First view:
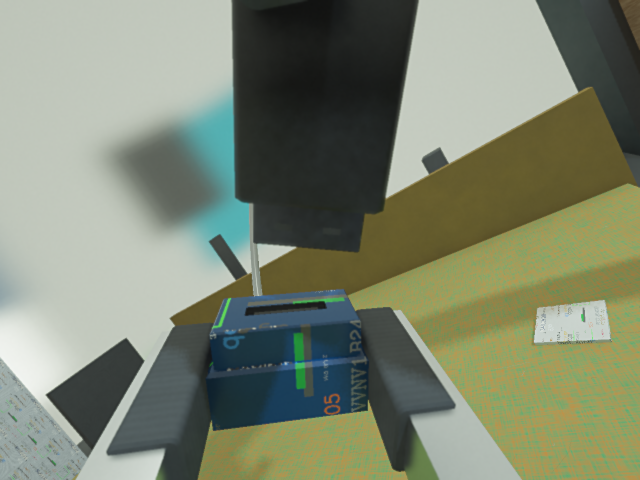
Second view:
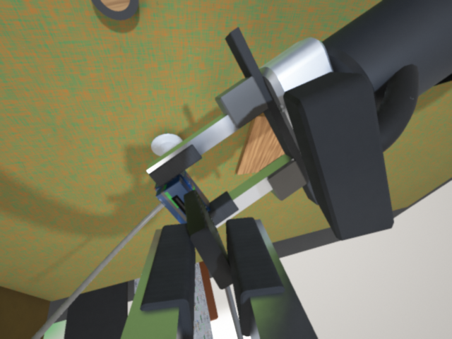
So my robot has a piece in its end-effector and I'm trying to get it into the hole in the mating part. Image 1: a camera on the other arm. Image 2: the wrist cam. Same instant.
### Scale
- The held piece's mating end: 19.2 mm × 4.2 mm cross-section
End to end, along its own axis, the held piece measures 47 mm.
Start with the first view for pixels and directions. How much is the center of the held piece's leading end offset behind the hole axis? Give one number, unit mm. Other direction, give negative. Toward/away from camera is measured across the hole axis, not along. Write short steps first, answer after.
The first view: tip at (306, 244), hole at (286, 308)
The second view: tip at (198, 206), hole at (183, 207)
Let g be the gap along the axis, d the offset away from the first view's camera, and s the offset to the right in the first view
s ≈ 5.0 mm
In the first view it looks 11.2 mm out along the axis: 0.89 g + 0.45 d - 0.02 s = 11.2
In the second view it looks 8.1 mm across the axis (right is positive): -0.82 d - 0.58 s = 8.1
Solving: g = 19.5 mm, d = -13.4 mm
=> -13.4

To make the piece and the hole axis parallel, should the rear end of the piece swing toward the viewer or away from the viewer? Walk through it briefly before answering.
If it were straight, the piece would be seen about 75° from end-on
It's seen about 67° from end-on
Its rear end leans 75 - 67 = 8° toward the viewer, so its tip points away from the viewer
=> Away

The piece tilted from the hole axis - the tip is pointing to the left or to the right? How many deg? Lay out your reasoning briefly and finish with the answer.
Tip at (306, 244)
30 mm back along its center line: (320, 59)
If it were straight, that would be at (299, 64)
The difference has a component of 19.1 px to the right
At about 6.43 px/mm, that's 19.1 / 6.43 = 3.0 mm
Its rear end leans asin(3.0 / 30) = 6° that way, so its tip points to the left
=> 6° left

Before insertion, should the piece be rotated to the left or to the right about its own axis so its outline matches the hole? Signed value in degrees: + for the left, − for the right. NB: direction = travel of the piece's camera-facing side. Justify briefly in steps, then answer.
Across its tip, its midline runs from (255, 239) to (358, 248)
Matched to the hole, that would run from (254, 242) to (357, 245)
So it's rolled about 9° to the left
=> -9

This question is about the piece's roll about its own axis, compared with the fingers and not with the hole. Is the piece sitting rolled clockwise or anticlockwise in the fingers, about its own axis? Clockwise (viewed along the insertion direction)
Anticlockwise
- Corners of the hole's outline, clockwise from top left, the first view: (246, 307), (324, 300), (327, 308), (244, 316)
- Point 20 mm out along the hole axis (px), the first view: (281, 227)
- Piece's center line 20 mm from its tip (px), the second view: (203, 223)
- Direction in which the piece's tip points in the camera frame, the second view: [-0.23, -0.20, 0.95]
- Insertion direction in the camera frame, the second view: [-0.17, -0.35, 0.92]
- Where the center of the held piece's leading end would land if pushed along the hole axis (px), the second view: (197, 190)
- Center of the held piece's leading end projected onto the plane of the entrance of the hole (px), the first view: (310, 337)

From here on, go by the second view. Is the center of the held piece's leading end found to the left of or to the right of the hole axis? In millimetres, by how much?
8.8 mm right
